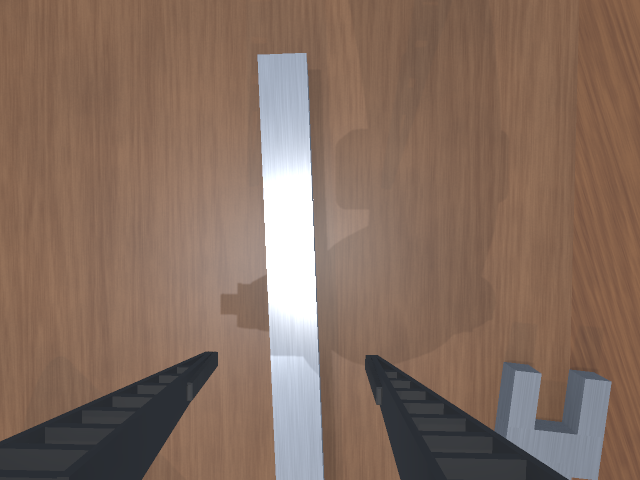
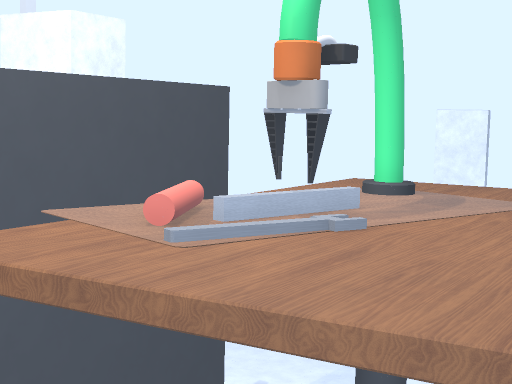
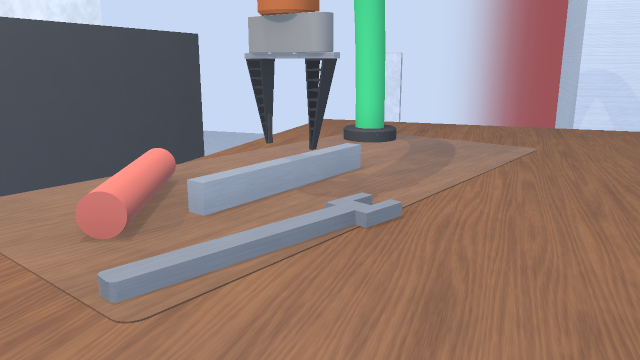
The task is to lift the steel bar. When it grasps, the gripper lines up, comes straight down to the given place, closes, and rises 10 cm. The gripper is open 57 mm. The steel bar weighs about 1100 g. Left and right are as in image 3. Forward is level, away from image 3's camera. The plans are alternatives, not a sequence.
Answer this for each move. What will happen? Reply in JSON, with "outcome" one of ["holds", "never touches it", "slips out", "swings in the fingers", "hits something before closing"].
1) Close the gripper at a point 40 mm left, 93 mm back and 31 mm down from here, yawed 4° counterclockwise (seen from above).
{"outcome": "hits something before closing"}
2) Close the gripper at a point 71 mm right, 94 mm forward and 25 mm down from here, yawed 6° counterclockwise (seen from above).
{"outcome": "swings in the fingers"}
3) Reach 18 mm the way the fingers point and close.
{"outcome": "holds"}
